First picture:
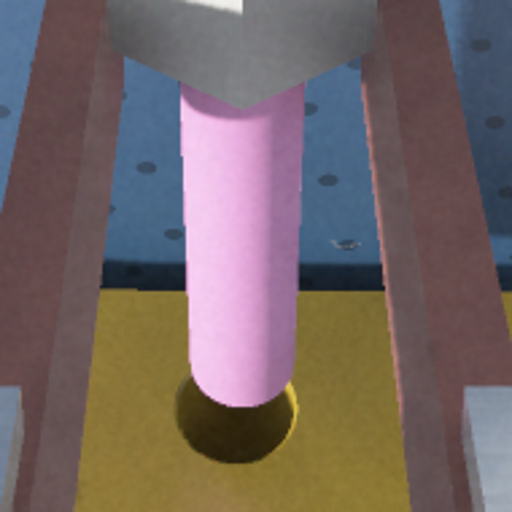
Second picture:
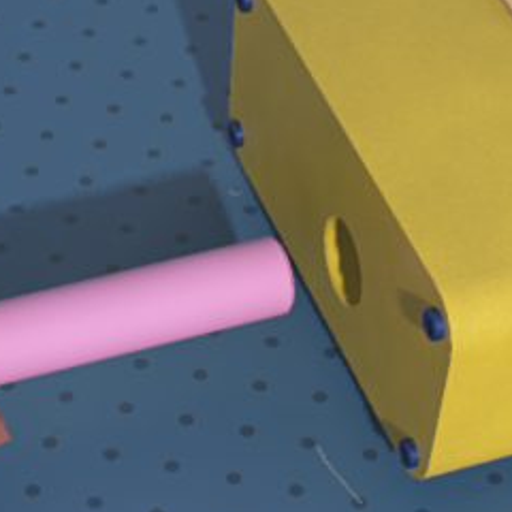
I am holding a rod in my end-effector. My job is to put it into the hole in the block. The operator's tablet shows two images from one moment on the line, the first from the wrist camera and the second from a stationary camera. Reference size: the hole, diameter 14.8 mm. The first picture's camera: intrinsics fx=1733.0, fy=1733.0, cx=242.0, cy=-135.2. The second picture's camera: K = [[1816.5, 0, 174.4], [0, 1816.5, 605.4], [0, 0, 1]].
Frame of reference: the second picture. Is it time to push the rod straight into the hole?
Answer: Yes. It's lined up and straight, so slide it straight in.
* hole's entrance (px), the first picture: [235, 407]
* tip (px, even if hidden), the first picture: [242, 363]
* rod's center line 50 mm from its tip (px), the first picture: [242, 105]
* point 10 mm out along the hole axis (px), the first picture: [236, 365]
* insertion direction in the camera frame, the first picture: [-0.01, 0.73, 0.69]
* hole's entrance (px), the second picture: [342, 262]
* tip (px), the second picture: [281, 273]
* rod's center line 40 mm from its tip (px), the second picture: [47, 331]
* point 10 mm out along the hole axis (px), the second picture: [286, 276]
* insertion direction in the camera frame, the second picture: [0.94, -0.26, 0.20]
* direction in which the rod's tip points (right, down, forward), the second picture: [0.94, -0.27, 0.21]
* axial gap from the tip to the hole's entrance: 10.5 mm
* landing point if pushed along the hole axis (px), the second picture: [341, 259]
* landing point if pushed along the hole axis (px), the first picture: [241, 407]
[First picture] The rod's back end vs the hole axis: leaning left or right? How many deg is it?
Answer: 0°
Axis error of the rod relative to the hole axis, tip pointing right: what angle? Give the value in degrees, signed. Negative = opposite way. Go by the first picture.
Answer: 0
